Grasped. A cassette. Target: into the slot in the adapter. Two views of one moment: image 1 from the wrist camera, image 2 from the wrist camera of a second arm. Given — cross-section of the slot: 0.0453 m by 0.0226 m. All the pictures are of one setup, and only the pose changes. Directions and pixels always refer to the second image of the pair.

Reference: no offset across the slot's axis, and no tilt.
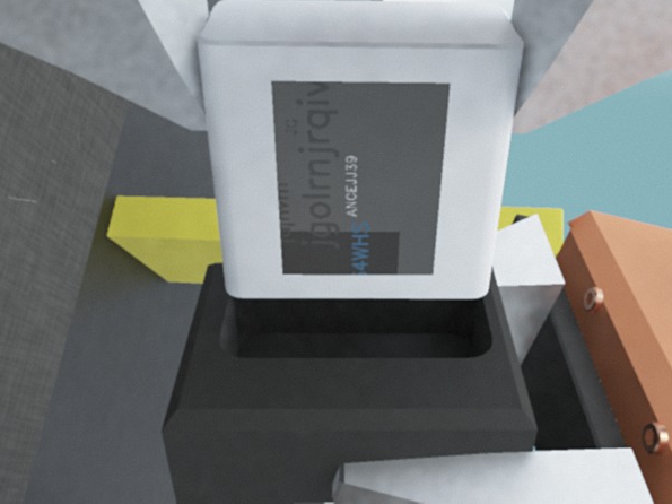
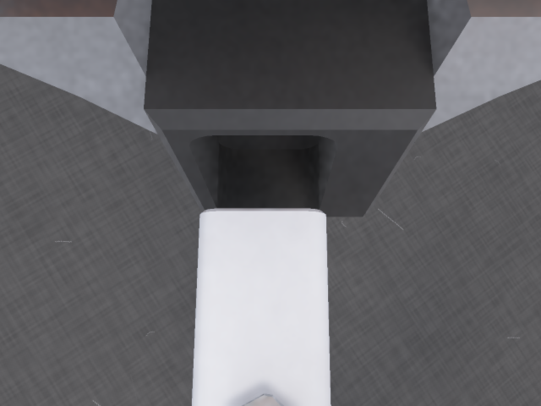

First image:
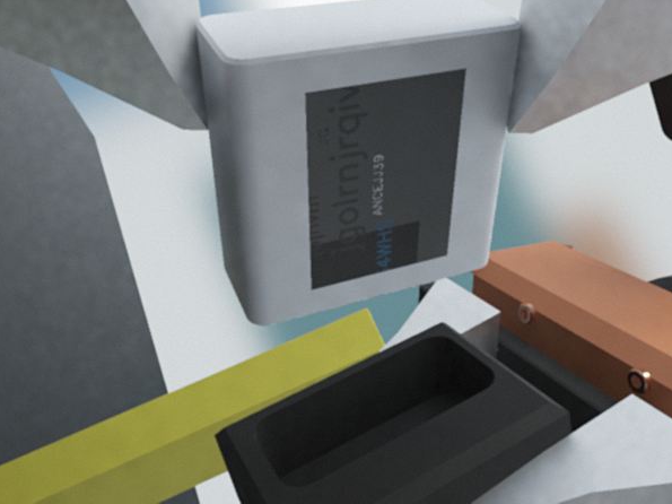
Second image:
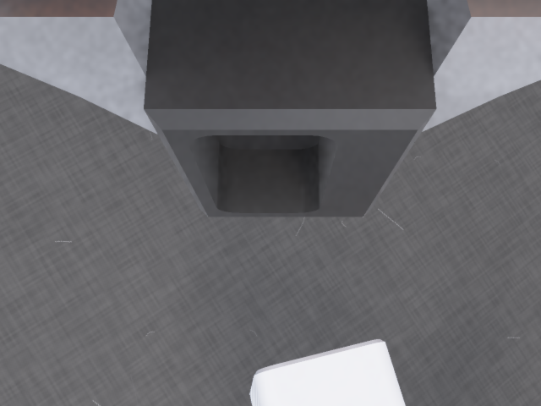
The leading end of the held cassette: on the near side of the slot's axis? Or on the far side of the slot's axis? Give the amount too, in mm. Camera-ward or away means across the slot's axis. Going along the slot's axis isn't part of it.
0 mm
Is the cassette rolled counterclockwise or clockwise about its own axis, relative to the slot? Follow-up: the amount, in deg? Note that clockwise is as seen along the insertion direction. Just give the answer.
4.8° clockwise
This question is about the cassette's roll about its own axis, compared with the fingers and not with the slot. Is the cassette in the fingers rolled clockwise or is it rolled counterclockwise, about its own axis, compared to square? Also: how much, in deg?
22.8° counterclockwise
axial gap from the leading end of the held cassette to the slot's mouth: 33 mm

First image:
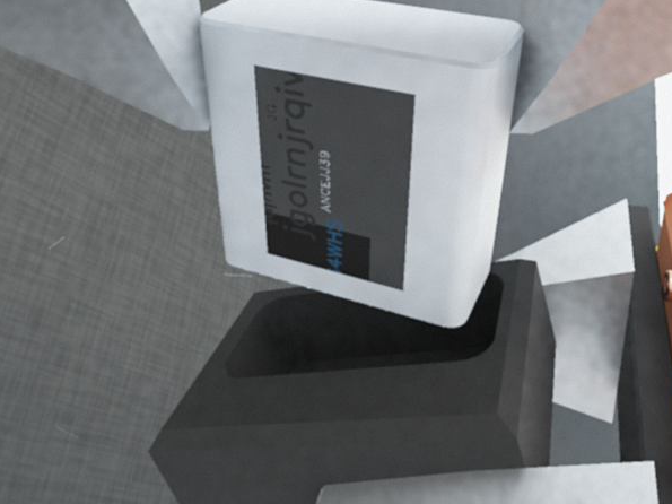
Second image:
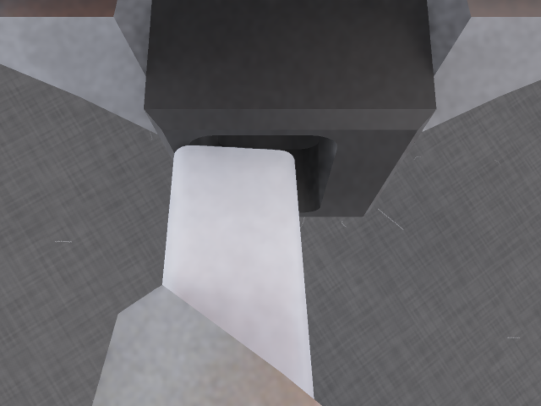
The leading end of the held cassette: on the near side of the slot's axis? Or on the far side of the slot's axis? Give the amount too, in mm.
1 mm to the far side
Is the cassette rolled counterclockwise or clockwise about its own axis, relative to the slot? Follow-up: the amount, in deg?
8.3° clockwise
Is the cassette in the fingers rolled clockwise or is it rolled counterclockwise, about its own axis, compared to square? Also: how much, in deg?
23.9° clockwise
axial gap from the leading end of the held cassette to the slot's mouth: 7 mm

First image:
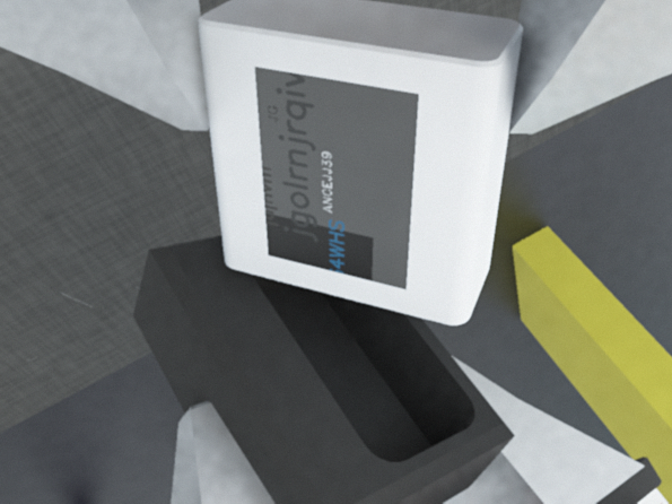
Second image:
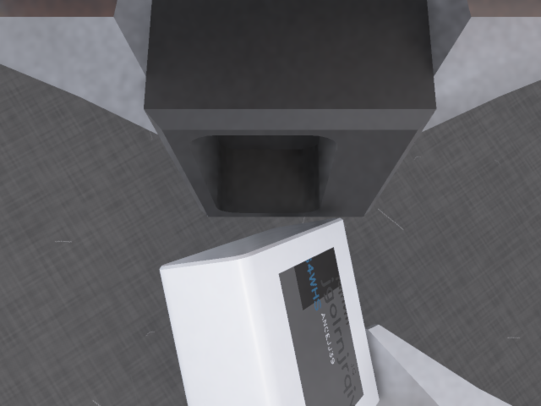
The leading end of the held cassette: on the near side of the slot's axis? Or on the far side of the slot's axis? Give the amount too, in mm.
7 mm to the far side
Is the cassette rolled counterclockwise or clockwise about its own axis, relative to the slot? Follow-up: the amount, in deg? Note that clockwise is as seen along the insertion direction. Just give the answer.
31.8° counterclockwise
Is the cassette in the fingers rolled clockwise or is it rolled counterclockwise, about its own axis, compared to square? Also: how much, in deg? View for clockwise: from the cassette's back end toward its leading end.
21.8° clockwise
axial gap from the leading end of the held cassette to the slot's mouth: 9 mm
